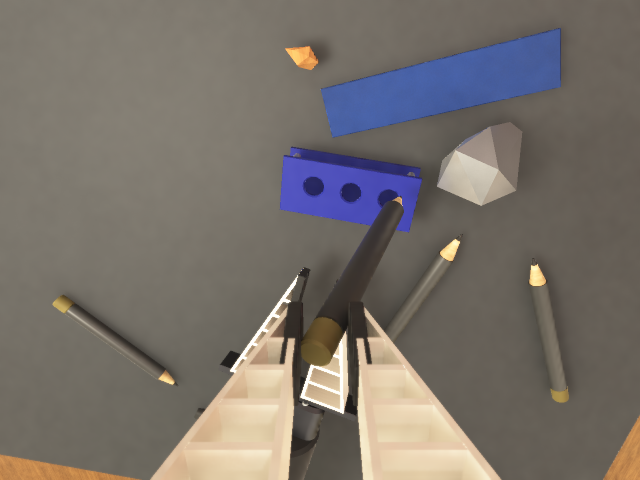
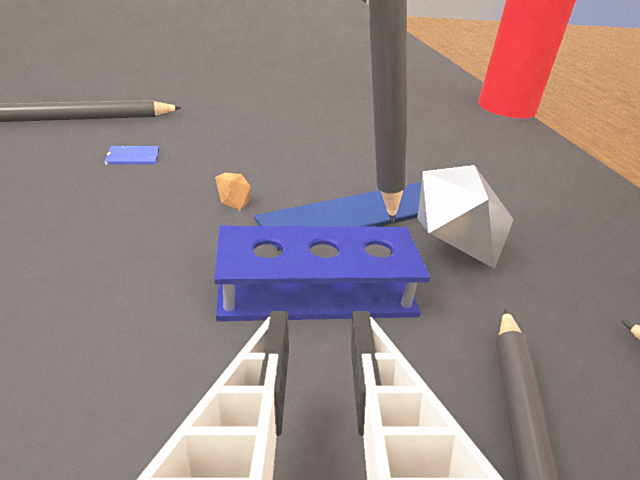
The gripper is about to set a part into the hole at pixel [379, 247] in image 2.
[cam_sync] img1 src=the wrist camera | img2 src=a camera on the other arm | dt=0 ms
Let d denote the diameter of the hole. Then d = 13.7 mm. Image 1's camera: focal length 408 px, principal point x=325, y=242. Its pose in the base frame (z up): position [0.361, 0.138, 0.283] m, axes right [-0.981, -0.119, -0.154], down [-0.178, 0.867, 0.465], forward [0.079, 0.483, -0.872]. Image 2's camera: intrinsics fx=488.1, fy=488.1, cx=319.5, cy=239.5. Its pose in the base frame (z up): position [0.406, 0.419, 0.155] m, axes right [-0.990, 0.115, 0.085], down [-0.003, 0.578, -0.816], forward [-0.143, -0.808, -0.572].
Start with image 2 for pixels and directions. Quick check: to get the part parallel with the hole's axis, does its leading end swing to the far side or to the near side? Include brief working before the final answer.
If it were straight, the part would be seen about 59° from end-on
It's seen about 51° from end-on
Its tail end leans 59 - 51 = 8° to the near side, so its leading end points to the far side
So: Near side

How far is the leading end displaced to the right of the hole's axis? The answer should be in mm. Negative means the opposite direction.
3.7

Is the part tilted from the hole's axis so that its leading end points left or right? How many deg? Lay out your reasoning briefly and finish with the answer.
Leading end at x=392, y=221
50 mm back along its center line: x=390, y=125
If it were straight, that would be at x=413, y=119
The difference has a component of 21.2 px left
At about 2.48 px/mm, that's 21.2 / 2.48 = 8.5 mm
Its tail end leans asin(8.5 / 50) = 10° that way, so its leading end points right
So: Right, 10°

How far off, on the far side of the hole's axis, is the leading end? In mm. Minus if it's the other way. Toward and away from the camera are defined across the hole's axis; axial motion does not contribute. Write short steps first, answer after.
Image 2: leading end at x=392, y=221, hole at x=379, y=247
Image 1: leading end at x=400, y=196, hole at x=388, y=199
Let g be the gap along the axis, d the offset away from image 2's camera, and s the offset to the right in image 2
s ≈ 3.7 mm
In image 2 it looks 13.1 mm out along the axis: 0.82 g + 0.57 d - 0.01 s = 13.1
In image 1 it looks -2.2 mm out along the axis: 0.37 g - 0.82 d + 0.43 s = -2.2
Solving: g = 9.7 mm, d = 9.0 mm
So: 9.0

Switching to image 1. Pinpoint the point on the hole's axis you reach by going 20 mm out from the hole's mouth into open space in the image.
x=388, y=211

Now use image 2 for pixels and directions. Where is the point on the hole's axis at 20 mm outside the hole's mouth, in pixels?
x=386, y=211

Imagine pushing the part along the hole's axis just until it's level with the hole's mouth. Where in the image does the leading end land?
x=389, y=238

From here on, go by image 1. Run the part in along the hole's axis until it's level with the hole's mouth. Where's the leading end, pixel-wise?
x=400, y=191
